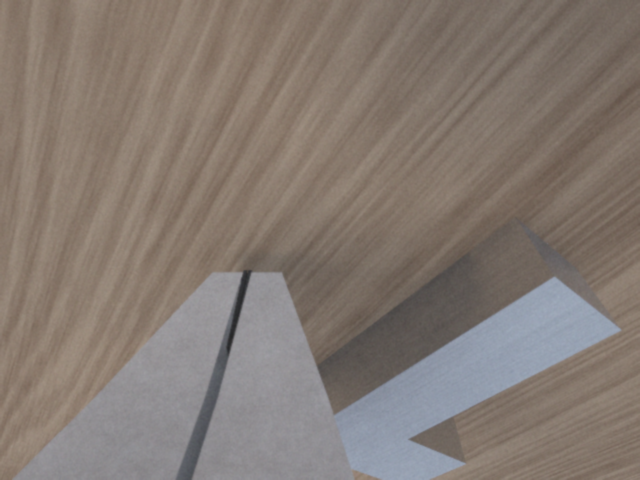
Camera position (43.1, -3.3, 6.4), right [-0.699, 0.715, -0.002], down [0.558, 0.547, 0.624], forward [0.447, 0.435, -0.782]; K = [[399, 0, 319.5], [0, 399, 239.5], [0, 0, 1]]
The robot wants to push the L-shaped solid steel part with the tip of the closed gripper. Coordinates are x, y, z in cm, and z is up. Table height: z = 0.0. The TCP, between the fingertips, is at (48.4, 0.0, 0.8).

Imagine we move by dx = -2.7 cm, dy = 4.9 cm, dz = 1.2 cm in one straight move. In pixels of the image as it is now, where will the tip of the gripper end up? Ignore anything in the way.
(515, 395)

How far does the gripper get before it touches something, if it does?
About 2.3 cm

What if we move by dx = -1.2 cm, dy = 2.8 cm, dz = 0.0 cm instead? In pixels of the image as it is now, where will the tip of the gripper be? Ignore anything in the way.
(385, 335)
